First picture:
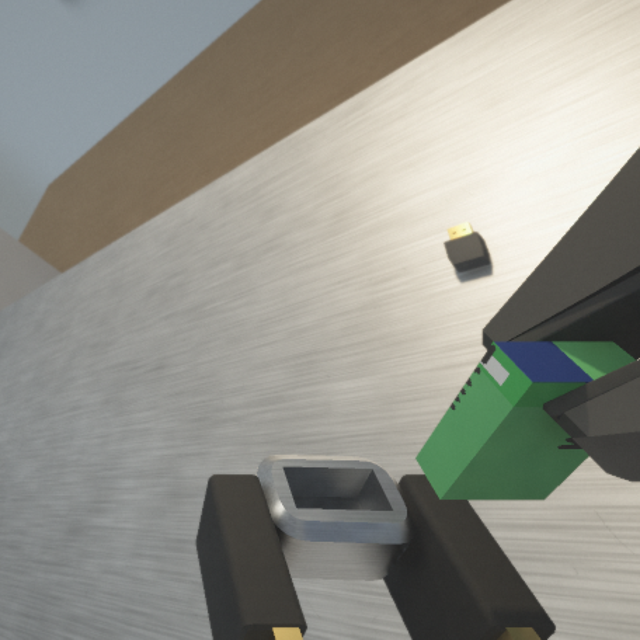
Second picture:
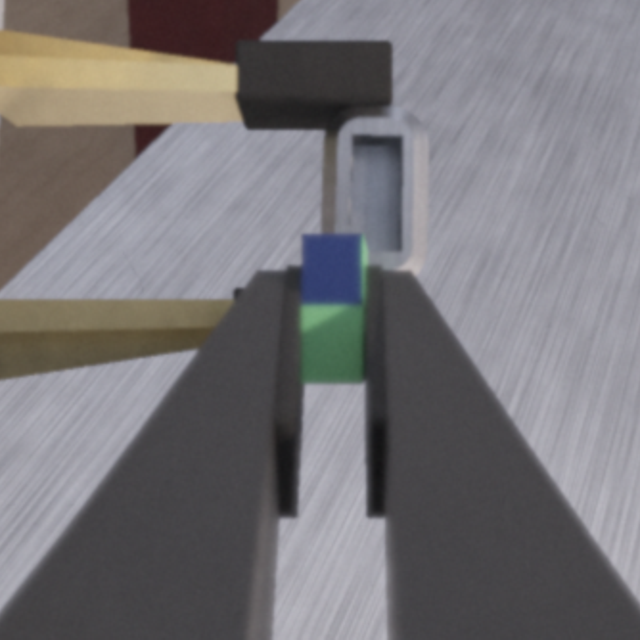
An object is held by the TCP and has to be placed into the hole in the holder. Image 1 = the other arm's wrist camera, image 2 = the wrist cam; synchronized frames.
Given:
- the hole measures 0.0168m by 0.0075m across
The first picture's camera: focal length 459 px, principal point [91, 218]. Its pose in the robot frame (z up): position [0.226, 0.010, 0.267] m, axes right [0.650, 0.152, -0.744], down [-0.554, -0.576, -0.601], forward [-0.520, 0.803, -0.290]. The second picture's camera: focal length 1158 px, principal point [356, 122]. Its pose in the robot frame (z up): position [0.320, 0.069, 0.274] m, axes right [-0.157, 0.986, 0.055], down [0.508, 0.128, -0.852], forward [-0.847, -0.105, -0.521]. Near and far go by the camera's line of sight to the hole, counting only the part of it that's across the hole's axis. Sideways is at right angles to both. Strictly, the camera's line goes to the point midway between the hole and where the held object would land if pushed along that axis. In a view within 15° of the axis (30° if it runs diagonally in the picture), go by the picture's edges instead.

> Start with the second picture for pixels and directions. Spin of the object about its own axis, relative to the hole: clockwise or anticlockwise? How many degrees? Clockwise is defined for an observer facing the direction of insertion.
anticlockwise, 1°
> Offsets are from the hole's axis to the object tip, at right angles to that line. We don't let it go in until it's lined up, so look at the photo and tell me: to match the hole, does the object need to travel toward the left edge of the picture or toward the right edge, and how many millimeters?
Toward the right edge, 4.7 mm
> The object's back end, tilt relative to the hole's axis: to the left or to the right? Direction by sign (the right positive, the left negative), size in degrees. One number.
-1
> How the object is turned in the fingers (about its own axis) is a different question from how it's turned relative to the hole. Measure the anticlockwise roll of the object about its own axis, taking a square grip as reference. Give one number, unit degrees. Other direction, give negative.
0
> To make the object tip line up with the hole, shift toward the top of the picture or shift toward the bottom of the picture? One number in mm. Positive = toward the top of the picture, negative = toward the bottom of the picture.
17.2
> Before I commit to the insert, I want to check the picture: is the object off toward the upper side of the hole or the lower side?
It's off toward the lower side in the picture.
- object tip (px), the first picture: [476, 478]
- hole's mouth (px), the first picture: [335, 487]
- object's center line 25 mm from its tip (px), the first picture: [563, 375]
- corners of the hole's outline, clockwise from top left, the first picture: [282, 466], [372, 468], [393, 511], [296, 508]
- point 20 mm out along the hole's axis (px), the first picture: [370, 418]
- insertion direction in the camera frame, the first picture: [0.00, 0.86, 0.52]
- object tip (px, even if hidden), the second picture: [342, 312]
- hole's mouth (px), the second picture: [376, 192]
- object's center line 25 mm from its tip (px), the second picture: [333, 308]
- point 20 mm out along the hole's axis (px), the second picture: [379, 173]
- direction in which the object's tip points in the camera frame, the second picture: [0.03, 0.18, 0.98]
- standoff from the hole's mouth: 11.5 mm
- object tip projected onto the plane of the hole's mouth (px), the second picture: [343, 314]
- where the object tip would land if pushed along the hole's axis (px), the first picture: [448, 516]
